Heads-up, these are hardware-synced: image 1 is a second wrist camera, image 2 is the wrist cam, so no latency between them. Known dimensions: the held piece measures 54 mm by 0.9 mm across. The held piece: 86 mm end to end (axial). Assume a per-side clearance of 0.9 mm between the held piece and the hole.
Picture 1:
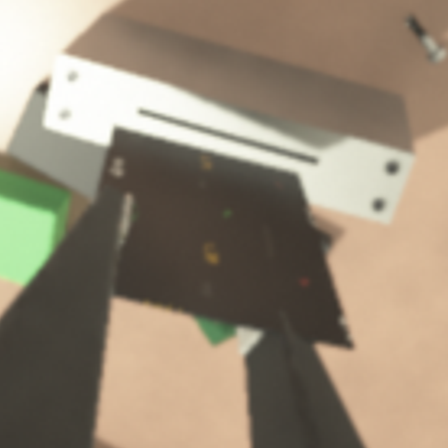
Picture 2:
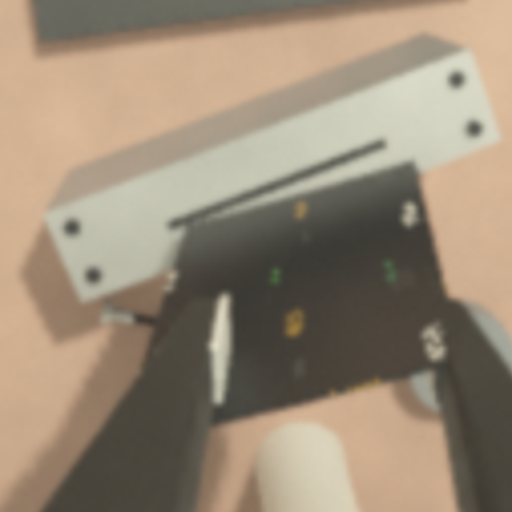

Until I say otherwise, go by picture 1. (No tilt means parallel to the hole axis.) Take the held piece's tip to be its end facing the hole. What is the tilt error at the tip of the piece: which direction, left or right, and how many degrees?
Left, 9°
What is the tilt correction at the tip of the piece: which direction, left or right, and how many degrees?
Right, 9°
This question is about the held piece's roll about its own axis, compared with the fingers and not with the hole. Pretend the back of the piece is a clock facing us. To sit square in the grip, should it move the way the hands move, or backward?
It should move the way the hands move, 17°.
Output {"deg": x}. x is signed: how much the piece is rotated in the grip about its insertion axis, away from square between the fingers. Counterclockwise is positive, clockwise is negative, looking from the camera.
{"deg": 17}
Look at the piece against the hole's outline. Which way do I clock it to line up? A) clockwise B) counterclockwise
B
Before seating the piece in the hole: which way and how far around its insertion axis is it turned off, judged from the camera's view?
clockwise 2°
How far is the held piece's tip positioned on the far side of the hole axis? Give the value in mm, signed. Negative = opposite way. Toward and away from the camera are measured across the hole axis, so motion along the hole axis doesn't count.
0
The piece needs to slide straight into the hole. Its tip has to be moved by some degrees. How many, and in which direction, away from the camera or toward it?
6 degrees, toward the camera.
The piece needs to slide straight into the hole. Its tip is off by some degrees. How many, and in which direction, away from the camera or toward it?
6 degrees, away from the camera.
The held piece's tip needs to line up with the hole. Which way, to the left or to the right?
Right
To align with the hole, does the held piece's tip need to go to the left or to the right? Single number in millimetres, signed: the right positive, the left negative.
4
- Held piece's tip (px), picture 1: (206, 149)
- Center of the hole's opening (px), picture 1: (227, 136)
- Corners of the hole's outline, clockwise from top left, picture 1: (137, 106), (320, 158), (317, 166), (135, 114)
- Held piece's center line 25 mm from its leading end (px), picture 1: (209, 186)
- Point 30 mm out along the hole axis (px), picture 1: (212, 181)
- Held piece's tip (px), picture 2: (299, 194)
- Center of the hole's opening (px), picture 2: (276, 185)
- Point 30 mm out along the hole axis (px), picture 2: (286, 218)
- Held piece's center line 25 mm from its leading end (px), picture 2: (296, 240)
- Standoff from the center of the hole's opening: 14 mm
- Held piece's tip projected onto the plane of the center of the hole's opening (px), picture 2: (294, 181)
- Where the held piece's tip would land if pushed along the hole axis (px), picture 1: (213, 130)
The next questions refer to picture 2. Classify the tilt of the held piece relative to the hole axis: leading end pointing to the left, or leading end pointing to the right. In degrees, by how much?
7° right
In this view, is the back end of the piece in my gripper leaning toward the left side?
Yes
